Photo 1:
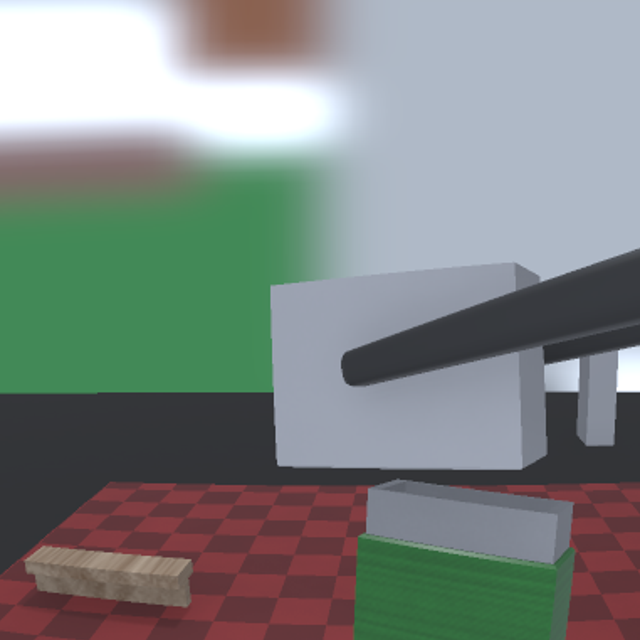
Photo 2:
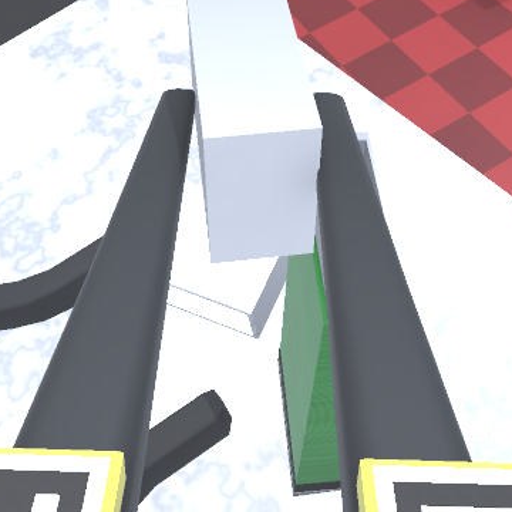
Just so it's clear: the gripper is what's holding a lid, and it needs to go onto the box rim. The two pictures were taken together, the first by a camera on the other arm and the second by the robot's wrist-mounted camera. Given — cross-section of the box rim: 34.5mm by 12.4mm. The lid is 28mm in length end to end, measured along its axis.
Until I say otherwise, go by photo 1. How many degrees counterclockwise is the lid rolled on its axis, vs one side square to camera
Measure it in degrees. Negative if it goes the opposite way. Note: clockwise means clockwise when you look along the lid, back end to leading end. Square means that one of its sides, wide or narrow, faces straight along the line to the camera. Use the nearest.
-22

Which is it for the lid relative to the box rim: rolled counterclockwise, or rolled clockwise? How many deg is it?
counterclockwise, 2°

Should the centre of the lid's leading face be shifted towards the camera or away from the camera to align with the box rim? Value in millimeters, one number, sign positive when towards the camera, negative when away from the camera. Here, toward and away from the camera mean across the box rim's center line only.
-16

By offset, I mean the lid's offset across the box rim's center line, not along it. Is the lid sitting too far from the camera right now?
No

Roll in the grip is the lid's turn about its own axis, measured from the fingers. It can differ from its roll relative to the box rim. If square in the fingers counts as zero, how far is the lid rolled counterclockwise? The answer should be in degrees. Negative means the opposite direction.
8

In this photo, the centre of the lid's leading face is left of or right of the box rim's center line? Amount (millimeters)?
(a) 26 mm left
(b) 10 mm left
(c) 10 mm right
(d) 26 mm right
b

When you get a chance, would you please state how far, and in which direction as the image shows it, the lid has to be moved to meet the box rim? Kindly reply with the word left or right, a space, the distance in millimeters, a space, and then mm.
right 10 mm

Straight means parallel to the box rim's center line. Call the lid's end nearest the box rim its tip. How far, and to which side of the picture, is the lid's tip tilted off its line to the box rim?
6° to the right

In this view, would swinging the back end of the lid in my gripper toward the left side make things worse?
Yes

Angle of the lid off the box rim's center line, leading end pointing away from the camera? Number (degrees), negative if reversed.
-2

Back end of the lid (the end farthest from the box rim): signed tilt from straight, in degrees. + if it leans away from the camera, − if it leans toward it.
2°

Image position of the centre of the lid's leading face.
x=412, y=462

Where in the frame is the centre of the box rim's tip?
x=470, y=495

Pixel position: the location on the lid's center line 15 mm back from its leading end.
x=408, y=364

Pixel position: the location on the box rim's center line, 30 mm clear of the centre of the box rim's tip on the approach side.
x=482, y=325

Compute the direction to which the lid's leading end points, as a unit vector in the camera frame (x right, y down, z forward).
[0.04, 1.00, 0.02]

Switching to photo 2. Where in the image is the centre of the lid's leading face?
x=247, y=171

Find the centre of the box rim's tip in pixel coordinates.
x=352, y=205

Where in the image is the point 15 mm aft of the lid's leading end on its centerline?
x=246, y=108

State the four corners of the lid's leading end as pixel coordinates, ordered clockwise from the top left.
x=193, y=102, x=277, y=95, x=313, y=254, x=210, y=265

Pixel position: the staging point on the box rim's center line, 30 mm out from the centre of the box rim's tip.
x=372, y=94

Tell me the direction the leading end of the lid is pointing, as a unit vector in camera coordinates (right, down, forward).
[0.01, 0.76, 0.65]

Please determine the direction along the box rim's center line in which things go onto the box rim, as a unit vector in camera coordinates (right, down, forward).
[-0.01, 0.69, 0.72]

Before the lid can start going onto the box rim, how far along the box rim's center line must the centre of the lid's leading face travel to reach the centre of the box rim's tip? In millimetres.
8 mm

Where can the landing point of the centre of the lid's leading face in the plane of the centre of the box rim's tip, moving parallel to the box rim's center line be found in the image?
x=247, y=196

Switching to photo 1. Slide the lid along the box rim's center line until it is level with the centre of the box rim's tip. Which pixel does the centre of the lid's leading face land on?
x=409, y=511
